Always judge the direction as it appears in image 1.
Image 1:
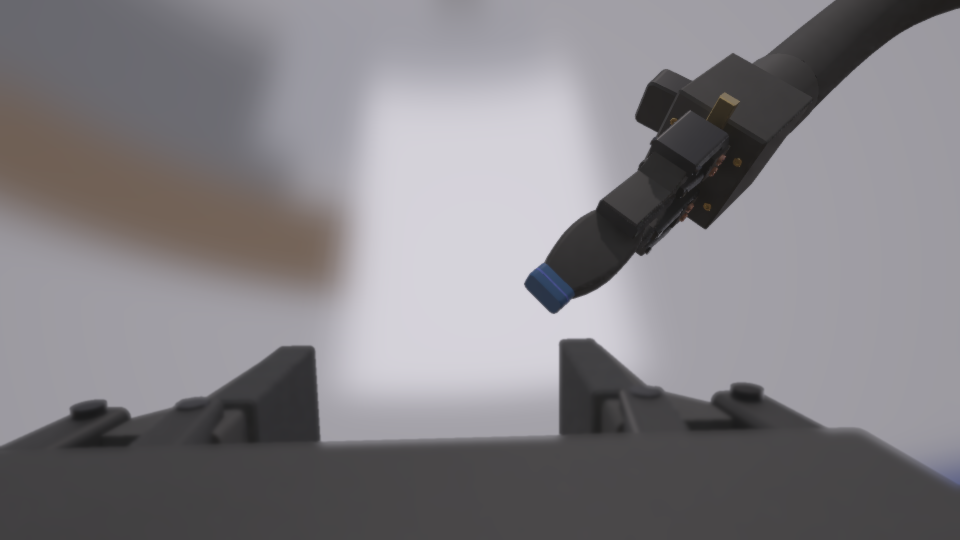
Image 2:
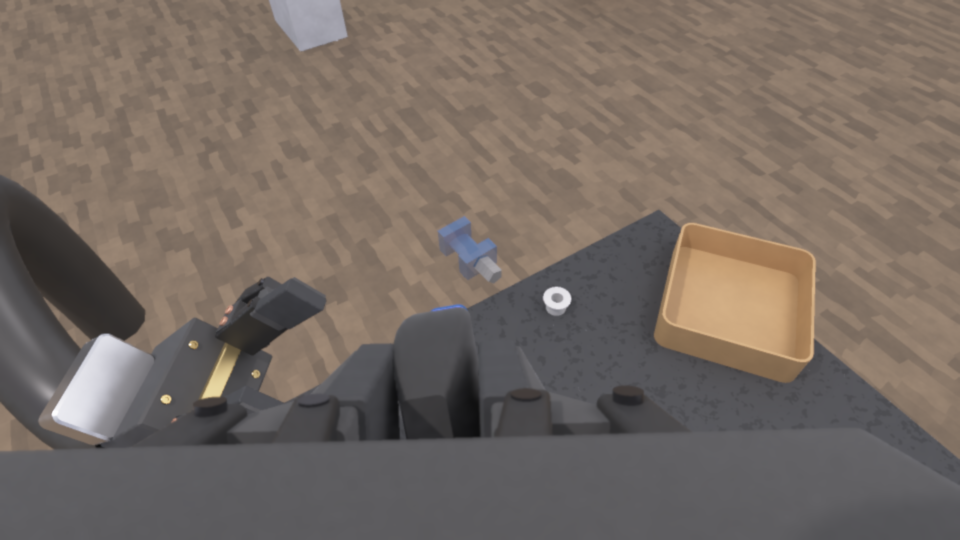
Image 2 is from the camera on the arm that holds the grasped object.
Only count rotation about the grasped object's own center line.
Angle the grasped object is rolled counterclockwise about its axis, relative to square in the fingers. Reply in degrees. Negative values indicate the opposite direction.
-9
